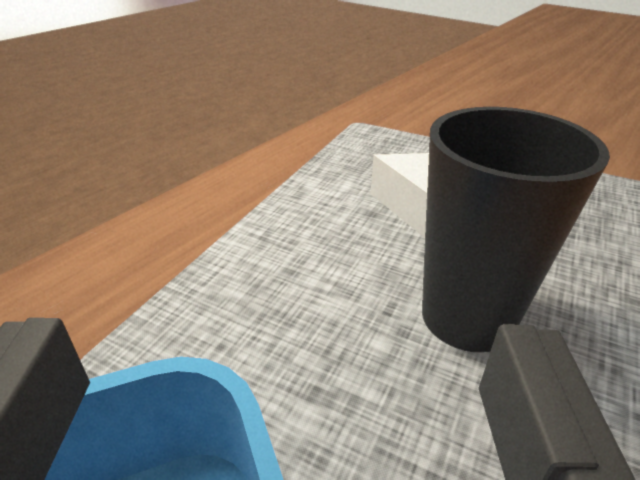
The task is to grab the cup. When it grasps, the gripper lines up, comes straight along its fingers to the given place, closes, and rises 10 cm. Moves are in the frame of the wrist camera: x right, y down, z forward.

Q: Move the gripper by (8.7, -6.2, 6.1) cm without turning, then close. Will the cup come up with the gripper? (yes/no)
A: yes
